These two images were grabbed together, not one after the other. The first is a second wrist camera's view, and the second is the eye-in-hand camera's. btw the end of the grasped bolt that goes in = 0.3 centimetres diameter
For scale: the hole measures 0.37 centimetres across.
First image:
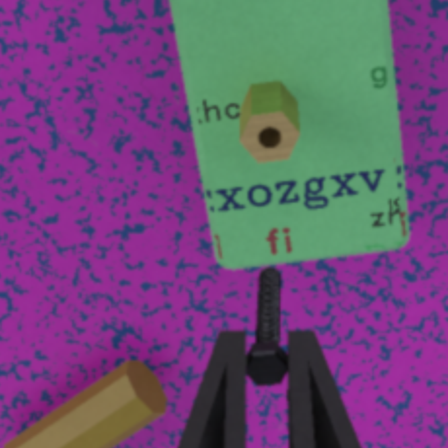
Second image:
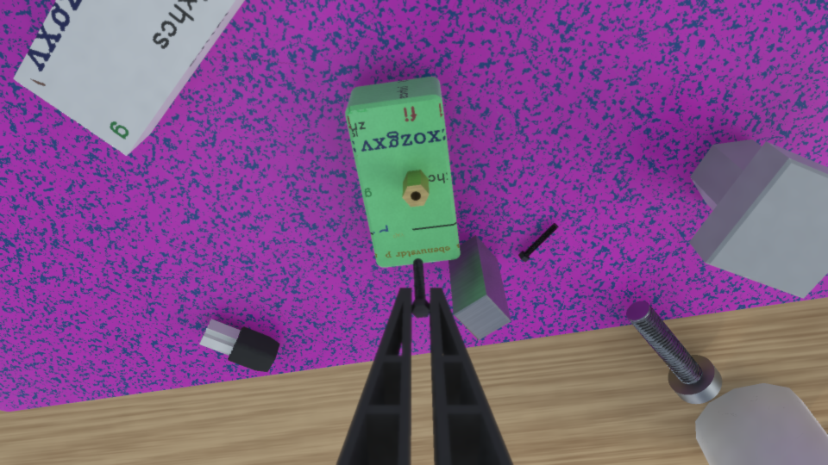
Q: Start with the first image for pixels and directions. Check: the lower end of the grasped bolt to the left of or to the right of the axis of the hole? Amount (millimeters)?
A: 1 mm left

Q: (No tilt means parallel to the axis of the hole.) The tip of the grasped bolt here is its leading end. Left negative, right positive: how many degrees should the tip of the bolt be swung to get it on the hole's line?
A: -1.7°

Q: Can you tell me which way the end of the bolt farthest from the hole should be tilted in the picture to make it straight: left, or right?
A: Right

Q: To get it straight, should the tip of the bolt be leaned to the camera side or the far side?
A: Lean it 2.2° to the camera side.

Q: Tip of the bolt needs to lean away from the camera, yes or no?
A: No
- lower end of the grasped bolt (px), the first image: (269, 276)
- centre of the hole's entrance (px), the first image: (269, 137)
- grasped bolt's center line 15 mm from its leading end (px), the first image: (267, 338)
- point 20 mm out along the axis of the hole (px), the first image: (271, 197)
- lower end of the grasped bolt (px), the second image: (417, 262)
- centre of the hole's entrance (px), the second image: (415, 196)
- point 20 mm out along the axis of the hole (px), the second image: (415, 224)
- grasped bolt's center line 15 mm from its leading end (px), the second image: (420, 295)
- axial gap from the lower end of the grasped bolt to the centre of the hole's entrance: 42 mm
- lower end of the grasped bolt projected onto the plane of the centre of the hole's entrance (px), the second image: (417, 196)
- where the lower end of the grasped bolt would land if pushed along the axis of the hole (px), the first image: (266, 137)

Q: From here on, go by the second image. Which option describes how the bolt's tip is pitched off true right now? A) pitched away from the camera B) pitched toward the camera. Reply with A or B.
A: B
